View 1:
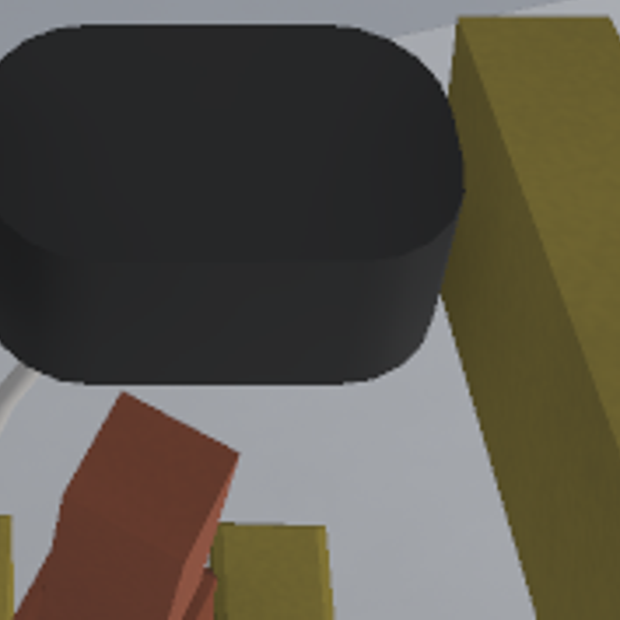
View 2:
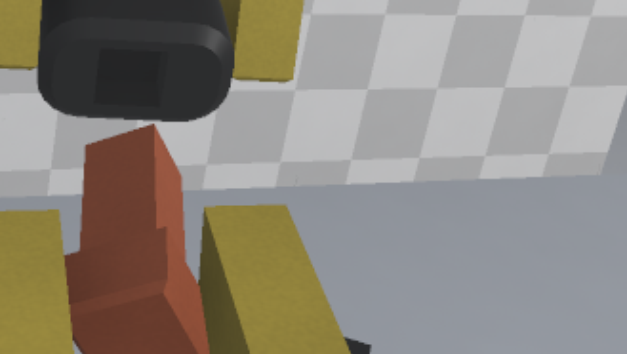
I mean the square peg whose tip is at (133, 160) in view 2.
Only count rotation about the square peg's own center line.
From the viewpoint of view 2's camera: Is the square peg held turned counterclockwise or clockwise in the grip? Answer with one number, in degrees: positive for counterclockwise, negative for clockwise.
25.8
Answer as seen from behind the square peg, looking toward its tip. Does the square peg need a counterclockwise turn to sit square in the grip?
no
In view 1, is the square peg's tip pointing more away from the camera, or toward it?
toward
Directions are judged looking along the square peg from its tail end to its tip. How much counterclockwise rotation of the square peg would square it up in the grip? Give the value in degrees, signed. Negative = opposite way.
-25.8
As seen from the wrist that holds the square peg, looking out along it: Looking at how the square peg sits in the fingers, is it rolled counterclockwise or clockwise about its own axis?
counterclockwise
